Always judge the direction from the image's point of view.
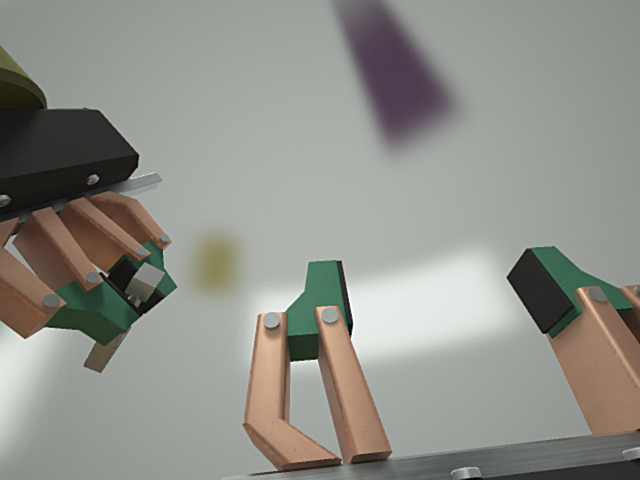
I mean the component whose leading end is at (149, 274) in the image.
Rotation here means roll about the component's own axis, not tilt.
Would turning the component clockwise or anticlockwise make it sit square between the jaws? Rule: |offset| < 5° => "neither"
clockwise

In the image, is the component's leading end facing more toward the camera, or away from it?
toward

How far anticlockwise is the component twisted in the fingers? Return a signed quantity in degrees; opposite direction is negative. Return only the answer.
16
